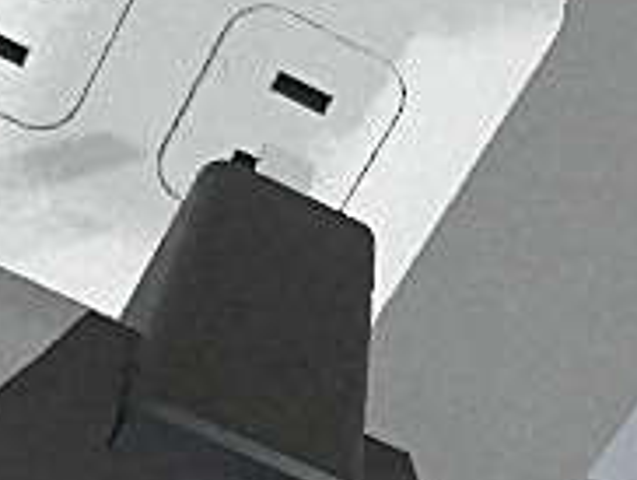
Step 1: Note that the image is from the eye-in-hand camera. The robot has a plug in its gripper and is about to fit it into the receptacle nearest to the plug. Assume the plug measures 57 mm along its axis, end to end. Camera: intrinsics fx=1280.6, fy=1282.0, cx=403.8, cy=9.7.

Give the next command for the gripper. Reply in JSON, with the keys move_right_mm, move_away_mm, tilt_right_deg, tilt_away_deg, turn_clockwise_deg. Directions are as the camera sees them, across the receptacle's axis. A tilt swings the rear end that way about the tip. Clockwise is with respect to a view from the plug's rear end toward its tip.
{"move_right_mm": 0.0, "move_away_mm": 0.1, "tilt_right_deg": 0, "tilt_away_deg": 0, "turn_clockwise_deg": 0}
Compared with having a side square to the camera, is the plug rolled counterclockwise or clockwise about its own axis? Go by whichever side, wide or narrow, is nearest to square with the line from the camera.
clockwise
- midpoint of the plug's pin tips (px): x=263, y=198
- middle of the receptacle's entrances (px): x=279, y=132
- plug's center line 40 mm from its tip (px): x=211, y=424
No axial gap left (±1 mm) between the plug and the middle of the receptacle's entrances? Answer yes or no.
no
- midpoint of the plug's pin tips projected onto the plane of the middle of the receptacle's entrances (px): x=279, y=131
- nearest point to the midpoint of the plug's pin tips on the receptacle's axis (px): x=263, y=199
